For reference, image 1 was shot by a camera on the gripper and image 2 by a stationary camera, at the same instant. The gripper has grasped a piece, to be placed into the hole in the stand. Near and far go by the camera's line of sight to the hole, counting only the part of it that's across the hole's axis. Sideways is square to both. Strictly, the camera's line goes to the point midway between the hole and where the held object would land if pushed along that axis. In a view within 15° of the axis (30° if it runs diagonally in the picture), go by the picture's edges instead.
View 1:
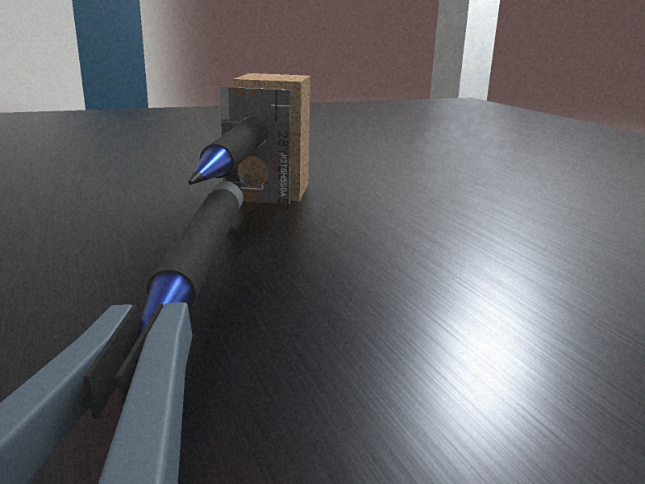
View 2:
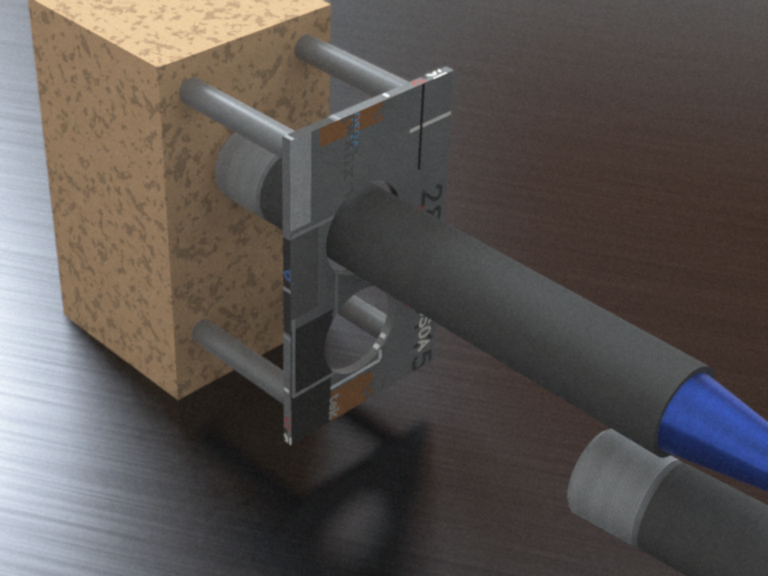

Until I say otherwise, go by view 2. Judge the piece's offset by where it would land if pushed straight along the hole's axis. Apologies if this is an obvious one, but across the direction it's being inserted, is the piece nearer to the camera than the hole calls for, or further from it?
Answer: nearer

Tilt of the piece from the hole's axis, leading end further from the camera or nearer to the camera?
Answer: Nearer

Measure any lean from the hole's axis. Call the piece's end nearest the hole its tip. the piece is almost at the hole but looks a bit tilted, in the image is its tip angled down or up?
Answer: its tip is angled down.

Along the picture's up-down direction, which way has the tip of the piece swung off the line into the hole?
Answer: Downward

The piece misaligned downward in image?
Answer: No

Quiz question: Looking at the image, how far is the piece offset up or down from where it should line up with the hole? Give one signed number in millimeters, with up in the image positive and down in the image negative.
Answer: +1 mm

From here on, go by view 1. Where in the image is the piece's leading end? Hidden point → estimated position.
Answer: (227, 196)

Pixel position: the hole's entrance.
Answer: (252, 171)

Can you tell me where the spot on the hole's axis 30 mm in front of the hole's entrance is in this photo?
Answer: (239, 186)

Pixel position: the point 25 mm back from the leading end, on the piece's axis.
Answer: (217, 213)

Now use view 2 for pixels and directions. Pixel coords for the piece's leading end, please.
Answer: (590, 468)

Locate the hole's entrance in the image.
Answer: (360, 330)

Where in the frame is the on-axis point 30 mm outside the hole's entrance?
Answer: (483, 407)

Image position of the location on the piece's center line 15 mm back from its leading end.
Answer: (672, 511)

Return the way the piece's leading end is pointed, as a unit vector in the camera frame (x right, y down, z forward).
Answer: [-0.77, -0.39, 0.51]

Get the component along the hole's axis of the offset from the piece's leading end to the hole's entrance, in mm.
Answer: 53

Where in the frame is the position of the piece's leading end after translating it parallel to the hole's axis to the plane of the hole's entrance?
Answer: (360, 323)

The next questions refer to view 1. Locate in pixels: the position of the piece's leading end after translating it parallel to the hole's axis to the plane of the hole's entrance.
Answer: (252, 169)

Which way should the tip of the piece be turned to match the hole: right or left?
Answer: Right

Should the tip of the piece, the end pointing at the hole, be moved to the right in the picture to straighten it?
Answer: Yes
